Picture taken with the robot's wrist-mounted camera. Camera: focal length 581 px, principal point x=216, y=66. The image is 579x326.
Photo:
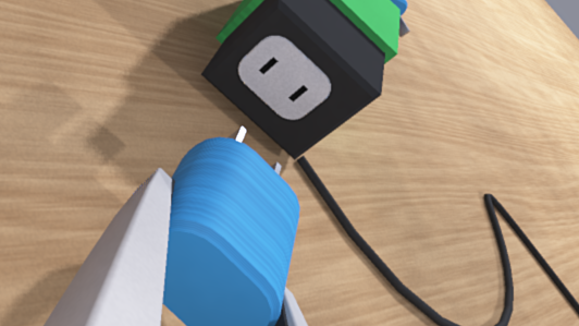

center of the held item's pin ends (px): x=253, y=152
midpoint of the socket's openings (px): x=283, y=79
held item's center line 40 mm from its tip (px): x=212, y=263
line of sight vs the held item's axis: 33.9°
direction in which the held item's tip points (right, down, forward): [0.25, -0.40, 0.88]
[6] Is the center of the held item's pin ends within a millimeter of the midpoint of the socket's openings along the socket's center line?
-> no
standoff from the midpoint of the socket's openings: 39.1 mm
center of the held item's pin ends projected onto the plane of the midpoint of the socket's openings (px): x=283, y=80
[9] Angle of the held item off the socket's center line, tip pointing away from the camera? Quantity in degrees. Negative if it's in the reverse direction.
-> 3.6
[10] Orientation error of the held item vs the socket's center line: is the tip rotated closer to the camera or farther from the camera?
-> farther
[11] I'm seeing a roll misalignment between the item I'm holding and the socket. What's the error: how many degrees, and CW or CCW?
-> 3.2° CW
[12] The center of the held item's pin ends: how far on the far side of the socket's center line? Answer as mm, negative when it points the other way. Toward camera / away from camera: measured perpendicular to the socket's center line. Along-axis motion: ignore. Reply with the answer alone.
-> 0.2
